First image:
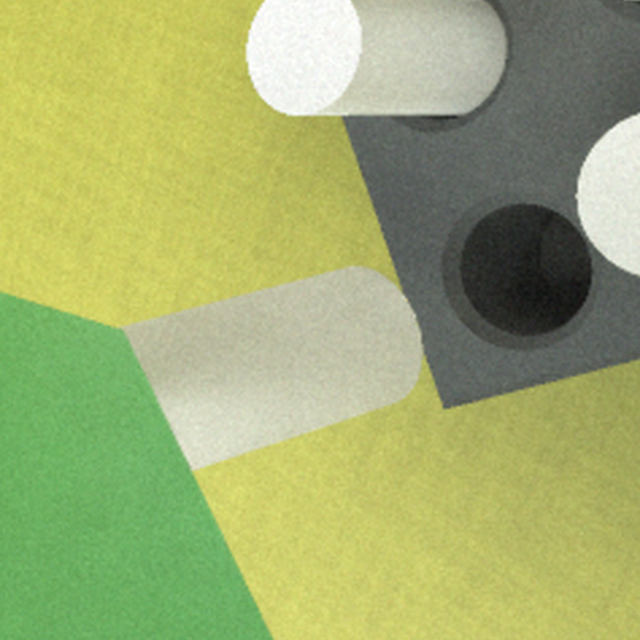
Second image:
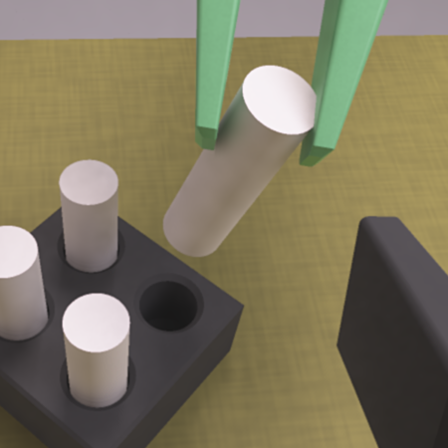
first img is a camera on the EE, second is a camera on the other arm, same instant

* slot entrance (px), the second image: (168, 302)
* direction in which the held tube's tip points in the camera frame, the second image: [-0.29, 0.41, 0.86]
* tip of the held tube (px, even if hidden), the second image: (191, 230)
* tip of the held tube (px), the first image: (372, 334)
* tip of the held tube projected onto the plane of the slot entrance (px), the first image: (516, 303)
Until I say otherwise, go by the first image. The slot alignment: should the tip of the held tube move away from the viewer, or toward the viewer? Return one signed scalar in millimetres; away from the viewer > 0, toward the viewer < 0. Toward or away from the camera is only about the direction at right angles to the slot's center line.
-1.1
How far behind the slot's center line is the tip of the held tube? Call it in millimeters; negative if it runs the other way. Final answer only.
1.1
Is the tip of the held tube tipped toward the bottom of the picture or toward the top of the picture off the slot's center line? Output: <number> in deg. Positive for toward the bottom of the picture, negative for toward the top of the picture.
-4
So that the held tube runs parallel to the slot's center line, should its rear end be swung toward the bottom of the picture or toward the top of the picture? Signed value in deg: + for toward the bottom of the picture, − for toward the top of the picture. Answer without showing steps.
-4
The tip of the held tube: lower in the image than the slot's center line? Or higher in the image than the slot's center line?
lower
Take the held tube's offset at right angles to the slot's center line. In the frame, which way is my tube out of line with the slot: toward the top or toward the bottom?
bottom
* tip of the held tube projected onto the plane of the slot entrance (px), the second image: (181, 296)
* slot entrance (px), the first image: (516, 271)
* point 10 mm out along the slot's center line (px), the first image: (482, 277)
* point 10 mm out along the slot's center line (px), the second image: (170, 287)
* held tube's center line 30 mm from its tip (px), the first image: (181, 390)
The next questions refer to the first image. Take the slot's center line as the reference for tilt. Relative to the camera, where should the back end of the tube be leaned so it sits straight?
Toward the camera
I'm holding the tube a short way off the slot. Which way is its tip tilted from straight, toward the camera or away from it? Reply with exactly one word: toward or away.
toward
